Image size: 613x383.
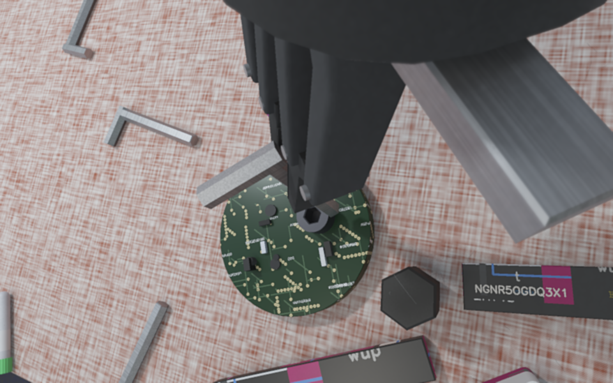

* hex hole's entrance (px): x=312, y=215
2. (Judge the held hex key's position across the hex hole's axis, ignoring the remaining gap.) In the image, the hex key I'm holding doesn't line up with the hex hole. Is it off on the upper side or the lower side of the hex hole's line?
upper
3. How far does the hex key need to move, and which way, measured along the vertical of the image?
7.3 mm toward the bottom
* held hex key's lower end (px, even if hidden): x=331, y=208
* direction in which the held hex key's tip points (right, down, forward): [0.33, 0.27, 0.90]
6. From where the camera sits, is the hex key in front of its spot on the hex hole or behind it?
in front
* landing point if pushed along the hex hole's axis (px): x=333, y=209
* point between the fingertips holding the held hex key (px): x=298, y=183
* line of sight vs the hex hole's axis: 21.9 deg
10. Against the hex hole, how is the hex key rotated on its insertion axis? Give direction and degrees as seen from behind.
Anticlockwise 16.3°
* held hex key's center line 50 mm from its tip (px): x=300, y=184
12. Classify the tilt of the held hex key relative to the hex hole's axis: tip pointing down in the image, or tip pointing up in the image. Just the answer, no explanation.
down
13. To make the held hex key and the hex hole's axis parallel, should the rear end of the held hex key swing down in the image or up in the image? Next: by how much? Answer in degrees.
down, 4.9 deg
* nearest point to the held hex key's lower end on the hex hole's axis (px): x=309, y=214
